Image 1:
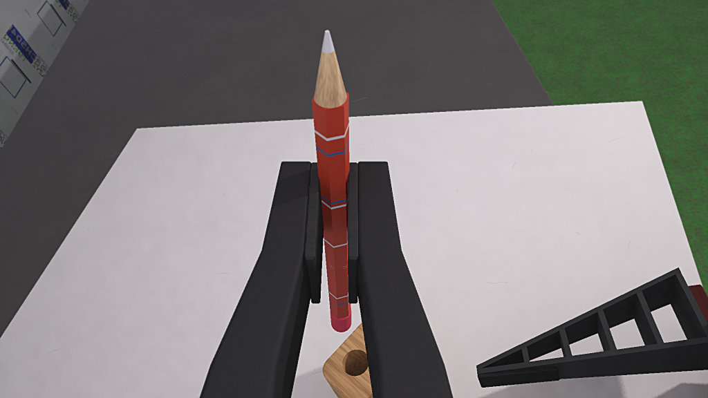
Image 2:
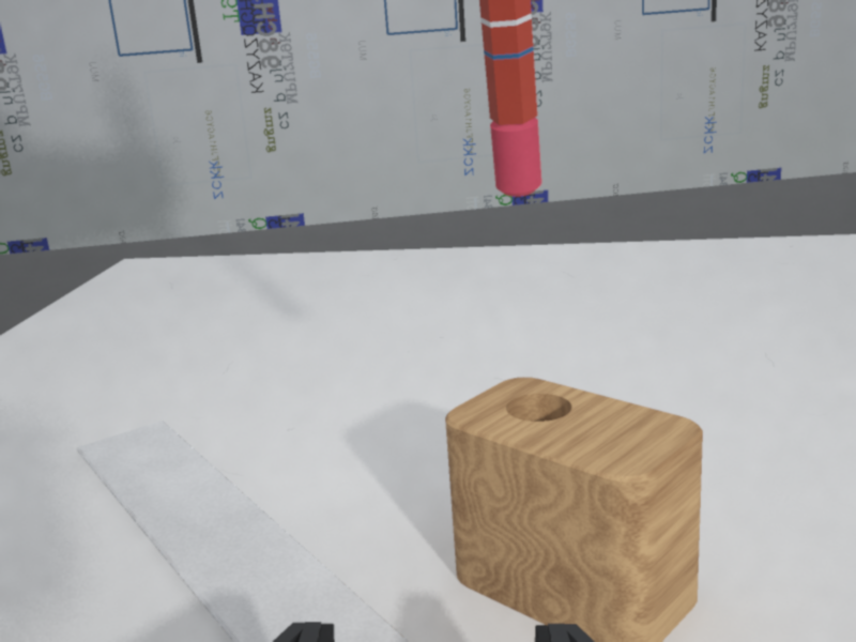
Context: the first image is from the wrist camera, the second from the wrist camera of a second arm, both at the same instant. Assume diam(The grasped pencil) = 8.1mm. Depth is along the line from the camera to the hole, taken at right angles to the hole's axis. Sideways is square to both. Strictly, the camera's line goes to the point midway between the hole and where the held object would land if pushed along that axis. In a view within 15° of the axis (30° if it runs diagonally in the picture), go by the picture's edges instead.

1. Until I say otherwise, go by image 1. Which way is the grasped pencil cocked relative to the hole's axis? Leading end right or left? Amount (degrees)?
left, 9°
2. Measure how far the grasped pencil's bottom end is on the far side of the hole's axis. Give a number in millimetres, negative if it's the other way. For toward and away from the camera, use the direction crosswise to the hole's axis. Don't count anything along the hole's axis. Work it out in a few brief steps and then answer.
Image 1: leading end at [341, 323], hole at [355, 362]
Image 2: leading end at [519, 189], hole at [538, 407]
Let g be the gap along the axis, d the offset away from image 1's camera, and s the offset to the right in image 1
s ≈ 1.8 mm
In image 1 it looks 15.6 mm out along the axis: 0.43 g + 0.9 d - 0.01 s = 15.6
In image 2 it looks 38.1 mm out along the axis: 0.9 g + 0.23 d - 0.36 s = 38.1
Solving: g = 44.0 mm, d = -3.7 mm
=> -3.7
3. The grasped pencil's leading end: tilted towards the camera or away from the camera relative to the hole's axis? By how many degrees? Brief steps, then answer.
Leading end at [341, 323]
50 mm back along its center line: [338, 257]
If it were straight, that would be at [307, 252]
The difference has a component of 17.0 px towards the camera
At about 2.47 px/mm, that's 17.0 / 2.47 = 6.9 mm
Its tail end leans asin(6.9 / 50) = 8° that way, so its leading end points away from the camera
=> away, 8°
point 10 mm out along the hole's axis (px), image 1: [351, 353]
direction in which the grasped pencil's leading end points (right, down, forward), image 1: [0.00, 0.62, 0.79]
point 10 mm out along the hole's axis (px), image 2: [537, 359]
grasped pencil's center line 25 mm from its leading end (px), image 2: [508, 46]
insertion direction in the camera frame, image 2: [0.07, 0.94, 0.33]
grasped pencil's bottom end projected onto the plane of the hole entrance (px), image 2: [527, 415]
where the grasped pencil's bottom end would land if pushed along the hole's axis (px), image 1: [362, 367]
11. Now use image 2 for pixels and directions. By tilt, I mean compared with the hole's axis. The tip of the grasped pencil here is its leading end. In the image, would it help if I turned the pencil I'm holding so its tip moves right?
No
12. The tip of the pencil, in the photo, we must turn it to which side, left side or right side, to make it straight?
left
